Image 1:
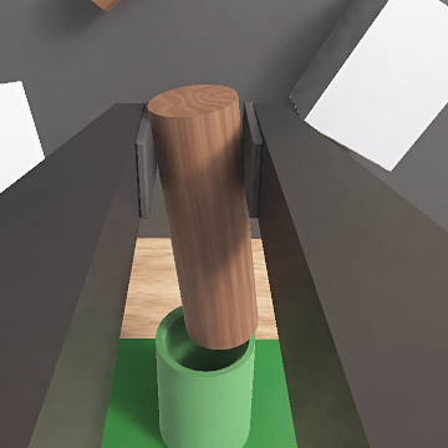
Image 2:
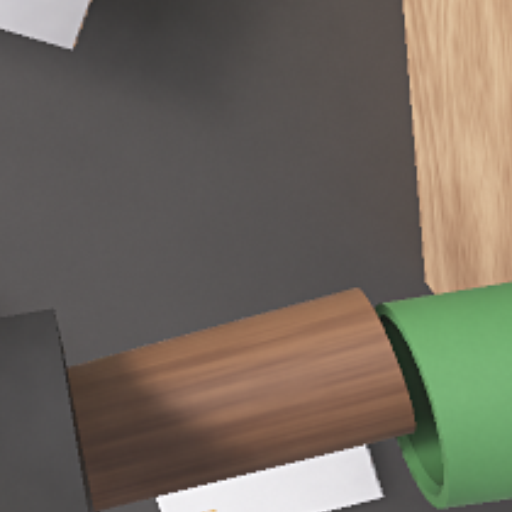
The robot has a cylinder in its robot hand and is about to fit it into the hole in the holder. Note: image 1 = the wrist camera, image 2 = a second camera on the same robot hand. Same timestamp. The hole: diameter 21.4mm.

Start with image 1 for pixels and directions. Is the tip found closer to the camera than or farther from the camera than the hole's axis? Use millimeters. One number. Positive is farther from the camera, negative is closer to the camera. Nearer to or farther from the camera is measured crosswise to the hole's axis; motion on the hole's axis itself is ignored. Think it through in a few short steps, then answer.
Image 1: tip at x=222, y=321, hole at x=205, y=335
Image 2: tip at x=383, y=358, hole at x=407, y=402
Let g be the gap along the axis, d the offset away from image 1's camera, and s the offset to the right in image 1
s ≈ 4.4 mm
In image 1 it looks 3.8 mm out along the axis: 0.7 g + 0.71 d - 0.02 s = 3.8
In image 2 it looks 1.3 mm out along the axis: 0.97 g + 0.16 d - 0.16 s = 1.3
Solving: g = 1.4 mm, d = 4.1 mm
Final answer: 4.1
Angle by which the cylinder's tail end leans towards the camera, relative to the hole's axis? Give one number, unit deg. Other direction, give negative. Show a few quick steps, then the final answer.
Tip at x=222, y=321
50 mm back along its center line: x=200, y=158
If it were straight, that would be at x=226, y=156
The difference has a component of 1.1 px closer to the camera
At about 1.89 px/mm, that's 1.1 / 1.89 = 0.6 mm
Its tail end leans asin(0.6 / 50) = 1° that way, so its tip points farther from the camera
Final answer: 1
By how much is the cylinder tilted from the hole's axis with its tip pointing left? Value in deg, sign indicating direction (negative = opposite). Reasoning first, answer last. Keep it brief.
Tip at x=222, y=321
50 mm back along its center line: x=200, y=158
If it were straight, that would be at x=226, y=156
The difference has a component of 25.7 px left
At about 4.33 px/mm, that's 25.7 / 4.33 = 5.9 mm
Its tail end leans asin(5.9 / 50) = 7° that way, so its tip points right
Final answer: -7
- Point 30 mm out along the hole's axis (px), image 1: x=206, y=242
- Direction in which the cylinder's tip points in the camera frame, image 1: [0.12, 0.90, 0.43]
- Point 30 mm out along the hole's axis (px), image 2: x=185, y=436
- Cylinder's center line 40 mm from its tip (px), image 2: x=104, y=431
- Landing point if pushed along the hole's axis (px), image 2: x=393, y=356
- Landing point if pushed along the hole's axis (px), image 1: x=221, y=324
